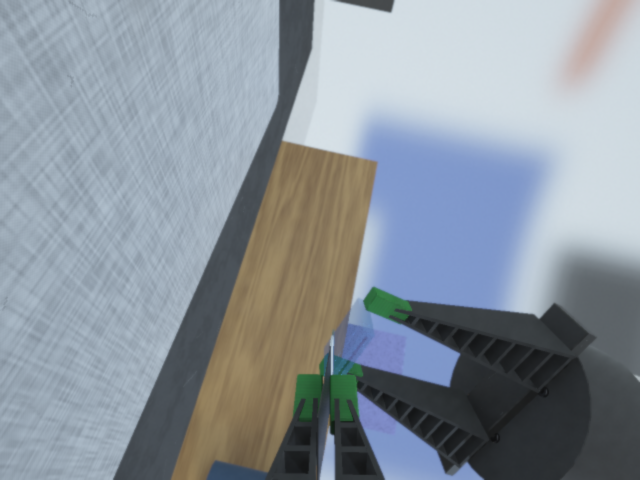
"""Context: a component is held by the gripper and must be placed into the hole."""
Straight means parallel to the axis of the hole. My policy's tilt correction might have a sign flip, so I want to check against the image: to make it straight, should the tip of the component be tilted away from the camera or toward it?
The tip should be tilted toward the camera.

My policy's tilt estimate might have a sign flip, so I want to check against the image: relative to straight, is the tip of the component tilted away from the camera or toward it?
The tip is tilted away from the camera.

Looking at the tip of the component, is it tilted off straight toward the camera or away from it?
Away

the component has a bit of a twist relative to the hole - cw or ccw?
ccw

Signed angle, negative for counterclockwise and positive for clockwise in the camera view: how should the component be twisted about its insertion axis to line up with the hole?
28°

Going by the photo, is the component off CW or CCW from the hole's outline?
It's off 28° CCW.

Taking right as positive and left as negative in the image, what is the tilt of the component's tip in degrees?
7°

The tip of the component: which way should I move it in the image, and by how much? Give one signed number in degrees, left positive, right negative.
7°

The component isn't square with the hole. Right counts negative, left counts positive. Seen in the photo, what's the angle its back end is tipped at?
7°

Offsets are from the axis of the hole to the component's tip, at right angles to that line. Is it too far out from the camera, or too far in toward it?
Too far in toward the camera, 3.9 mm.

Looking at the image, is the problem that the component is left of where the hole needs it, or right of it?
It's left of it.

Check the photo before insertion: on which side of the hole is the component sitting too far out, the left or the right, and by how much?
The left, 5.8 mm

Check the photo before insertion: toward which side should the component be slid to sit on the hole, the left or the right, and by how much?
The right, 5.8 mm
